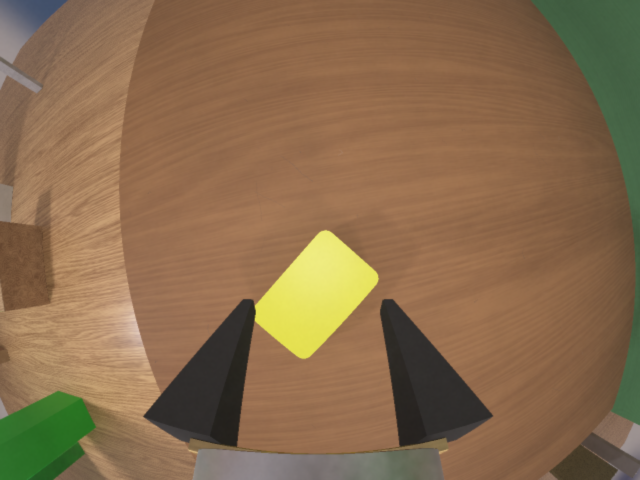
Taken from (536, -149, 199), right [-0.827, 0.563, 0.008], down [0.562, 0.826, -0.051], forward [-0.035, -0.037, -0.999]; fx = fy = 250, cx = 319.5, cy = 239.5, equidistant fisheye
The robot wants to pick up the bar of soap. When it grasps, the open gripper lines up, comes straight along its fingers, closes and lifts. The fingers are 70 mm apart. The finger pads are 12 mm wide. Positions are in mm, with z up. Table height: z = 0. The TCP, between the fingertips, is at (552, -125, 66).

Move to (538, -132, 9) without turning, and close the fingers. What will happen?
A finger hits the bar of soap on the way in.
